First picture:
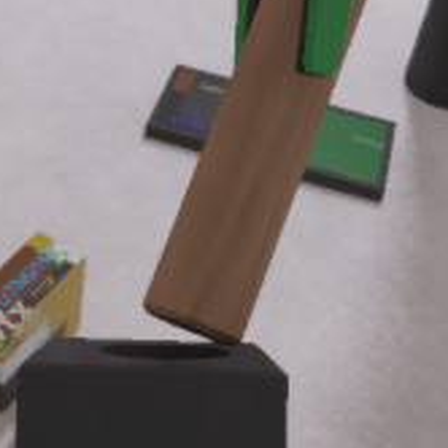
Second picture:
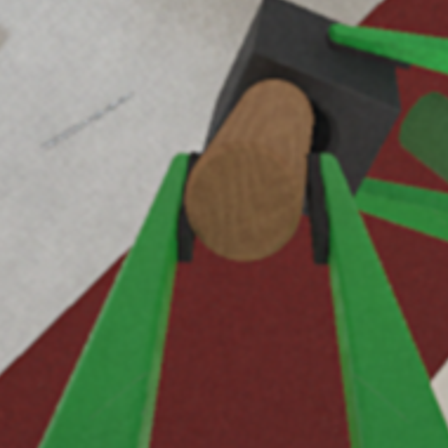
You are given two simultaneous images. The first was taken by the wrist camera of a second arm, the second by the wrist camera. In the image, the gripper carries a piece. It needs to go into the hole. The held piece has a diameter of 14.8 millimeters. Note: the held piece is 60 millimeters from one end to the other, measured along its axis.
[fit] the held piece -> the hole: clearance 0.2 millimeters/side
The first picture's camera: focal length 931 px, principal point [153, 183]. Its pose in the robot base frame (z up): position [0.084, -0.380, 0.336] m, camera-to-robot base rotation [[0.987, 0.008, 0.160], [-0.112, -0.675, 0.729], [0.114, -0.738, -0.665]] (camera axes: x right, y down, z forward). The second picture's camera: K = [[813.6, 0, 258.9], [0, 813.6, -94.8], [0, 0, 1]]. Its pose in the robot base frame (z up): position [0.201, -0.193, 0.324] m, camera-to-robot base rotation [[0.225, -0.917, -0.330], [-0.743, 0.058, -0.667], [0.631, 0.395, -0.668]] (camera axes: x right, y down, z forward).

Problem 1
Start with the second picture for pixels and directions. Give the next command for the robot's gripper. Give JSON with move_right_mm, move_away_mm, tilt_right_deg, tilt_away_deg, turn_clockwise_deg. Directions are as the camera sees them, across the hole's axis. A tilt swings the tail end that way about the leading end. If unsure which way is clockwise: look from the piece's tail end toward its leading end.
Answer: {"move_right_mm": 4.2, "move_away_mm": 5.2, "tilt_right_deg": 2, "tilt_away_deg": 21, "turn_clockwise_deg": 0}
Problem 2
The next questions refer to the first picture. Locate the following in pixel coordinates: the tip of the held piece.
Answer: [189, 328]
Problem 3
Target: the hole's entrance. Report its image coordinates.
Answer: [162, 350]
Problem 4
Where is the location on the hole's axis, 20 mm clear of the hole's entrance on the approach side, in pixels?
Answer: [166, 200]
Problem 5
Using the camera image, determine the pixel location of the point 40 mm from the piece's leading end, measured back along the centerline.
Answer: [285, 74]
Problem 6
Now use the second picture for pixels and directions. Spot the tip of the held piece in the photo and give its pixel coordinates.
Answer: [274, 117]
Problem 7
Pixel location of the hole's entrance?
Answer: [294, 136]
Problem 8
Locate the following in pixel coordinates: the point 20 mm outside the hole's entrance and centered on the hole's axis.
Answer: [288, 198]
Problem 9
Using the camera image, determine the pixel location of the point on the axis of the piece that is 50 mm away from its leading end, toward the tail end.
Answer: [250, 182]
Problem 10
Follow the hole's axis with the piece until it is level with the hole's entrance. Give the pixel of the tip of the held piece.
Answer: [275, 110]
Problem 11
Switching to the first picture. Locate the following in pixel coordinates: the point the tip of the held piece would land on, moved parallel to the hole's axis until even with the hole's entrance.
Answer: [188, 347]
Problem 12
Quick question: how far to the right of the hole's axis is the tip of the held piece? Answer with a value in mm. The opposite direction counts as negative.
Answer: 4
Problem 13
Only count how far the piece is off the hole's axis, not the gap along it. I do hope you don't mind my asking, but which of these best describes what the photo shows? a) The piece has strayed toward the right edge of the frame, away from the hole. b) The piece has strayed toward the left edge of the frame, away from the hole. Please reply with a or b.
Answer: a
